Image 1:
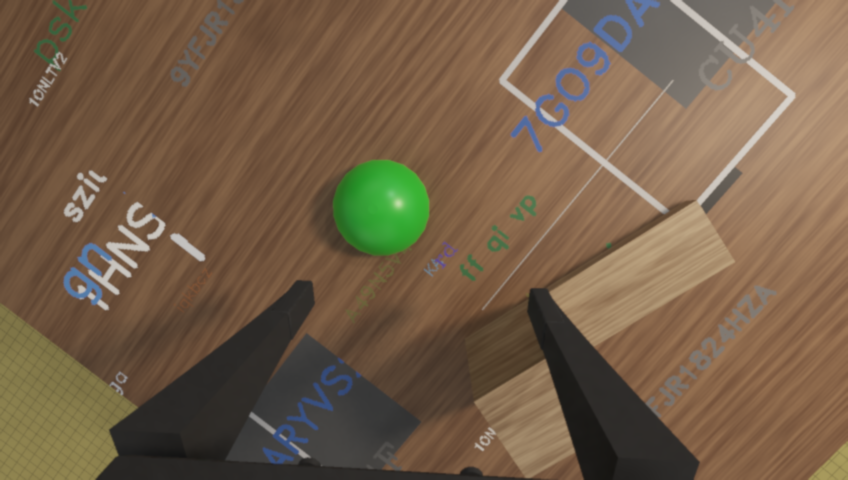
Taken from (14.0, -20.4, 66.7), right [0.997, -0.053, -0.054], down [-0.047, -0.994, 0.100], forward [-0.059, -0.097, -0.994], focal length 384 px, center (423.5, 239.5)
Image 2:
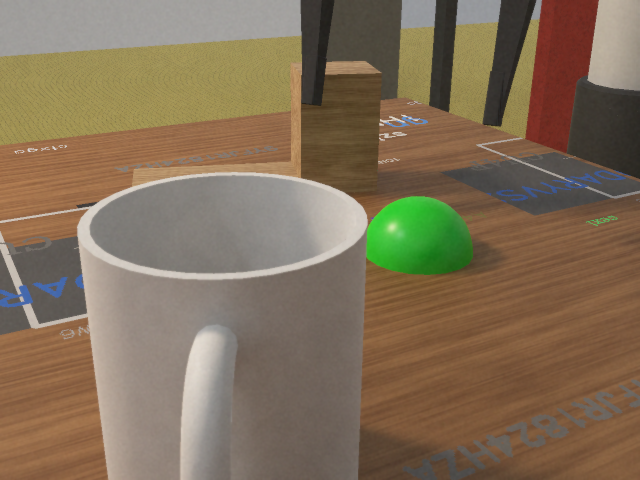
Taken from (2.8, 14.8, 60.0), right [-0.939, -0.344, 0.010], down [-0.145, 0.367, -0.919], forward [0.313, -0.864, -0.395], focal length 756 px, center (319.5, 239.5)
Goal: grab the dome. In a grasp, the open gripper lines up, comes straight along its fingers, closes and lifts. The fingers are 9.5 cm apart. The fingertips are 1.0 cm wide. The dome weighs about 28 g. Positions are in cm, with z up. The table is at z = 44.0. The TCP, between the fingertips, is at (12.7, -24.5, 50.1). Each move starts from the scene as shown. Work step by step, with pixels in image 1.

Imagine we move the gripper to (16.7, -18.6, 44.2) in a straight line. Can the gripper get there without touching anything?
Path of the gripper's tip: (419, 296) to (491, 166)
Height above the table: 6.1 cm to 0.2 cm
After 5.1 cm, a finger hits the dome at (371, 221).
Answer: No.

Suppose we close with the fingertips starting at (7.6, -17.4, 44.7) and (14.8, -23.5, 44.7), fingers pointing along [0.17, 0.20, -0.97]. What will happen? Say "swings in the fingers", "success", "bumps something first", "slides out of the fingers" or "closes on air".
Open fingertips: (329, 154) and (461, 255)
Their height above the table: 0.7 cm
Way in: clear.
The fingers overlap it by 2.3 cm from their tips.
Width at the pads: 5.3 cm
Once gripped, the pads press on it about 15° from head-on.
Weight: about 28 g
Center of mass: (378, 208)
The pads can hold that.
Answer: success
